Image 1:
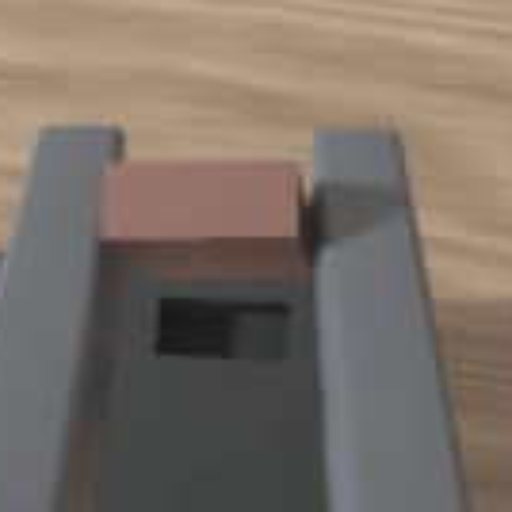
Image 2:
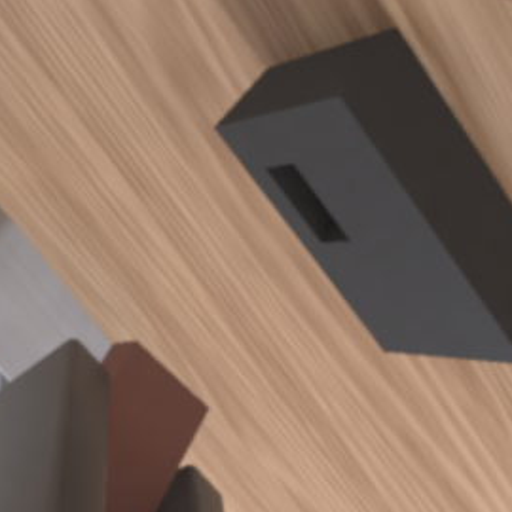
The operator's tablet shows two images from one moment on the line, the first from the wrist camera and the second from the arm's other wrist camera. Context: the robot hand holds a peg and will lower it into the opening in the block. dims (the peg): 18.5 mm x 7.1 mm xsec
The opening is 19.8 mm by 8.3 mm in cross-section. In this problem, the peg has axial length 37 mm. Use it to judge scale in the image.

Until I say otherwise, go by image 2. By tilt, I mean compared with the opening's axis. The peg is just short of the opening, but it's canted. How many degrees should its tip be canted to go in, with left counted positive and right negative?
-8°

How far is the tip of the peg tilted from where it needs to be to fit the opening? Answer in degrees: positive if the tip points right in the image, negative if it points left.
-8°

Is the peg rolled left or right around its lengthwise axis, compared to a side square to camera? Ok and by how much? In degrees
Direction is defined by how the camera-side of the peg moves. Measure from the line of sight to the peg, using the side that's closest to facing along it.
Right, 29°

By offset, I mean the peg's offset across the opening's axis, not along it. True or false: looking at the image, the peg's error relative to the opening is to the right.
False

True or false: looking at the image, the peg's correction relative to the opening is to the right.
True

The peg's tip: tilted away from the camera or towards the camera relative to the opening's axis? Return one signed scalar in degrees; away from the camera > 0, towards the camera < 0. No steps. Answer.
5

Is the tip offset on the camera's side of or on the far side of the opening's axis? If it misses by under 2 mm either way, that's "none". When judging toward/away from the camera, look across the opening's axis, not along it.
none

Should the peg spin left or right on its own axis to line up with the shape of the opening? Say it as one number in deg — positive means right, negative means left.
2
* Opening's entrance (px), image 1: (223, 328)
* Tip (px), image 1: (234, 247)
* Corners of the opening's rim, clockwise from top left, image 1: (159, 296), (291, 303), (289, 361), (154, 355)
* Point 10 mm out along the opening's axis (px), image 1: (223, 313)
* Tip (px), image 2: (161, 375)
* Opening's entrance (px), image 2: (307, 204)
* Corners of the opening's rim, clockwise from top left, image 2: (264, 168), (293, 163), (350, 241), (320, 242)
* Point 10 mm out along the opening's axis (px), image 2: (279, 240)
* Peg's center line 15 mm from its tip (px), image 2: (118, 451)
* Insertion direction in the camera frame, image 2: [0.61, -0.67, 0.42]
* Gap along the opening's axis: 45.0 mm
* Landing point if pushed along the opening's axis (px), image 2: (302, 198)
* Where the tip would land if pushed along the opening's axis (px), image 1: (234, 329)
